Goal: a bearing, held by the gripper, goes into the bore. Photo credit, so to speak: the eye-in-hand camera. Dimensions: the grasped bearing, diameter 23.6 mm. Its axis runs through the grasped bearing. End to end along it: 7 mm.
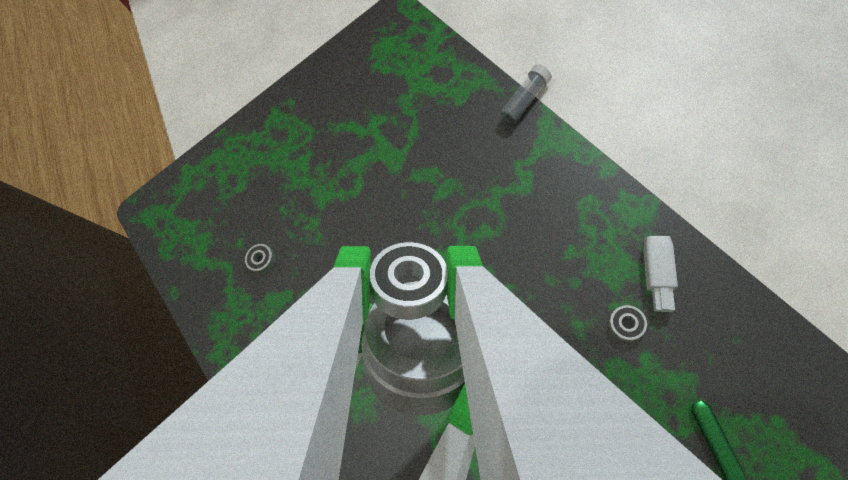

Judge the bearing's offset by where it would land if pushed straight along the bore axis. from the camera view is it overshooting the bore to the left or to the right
to the left
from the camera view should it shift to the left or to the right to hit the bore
to the right
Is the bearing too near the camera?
No
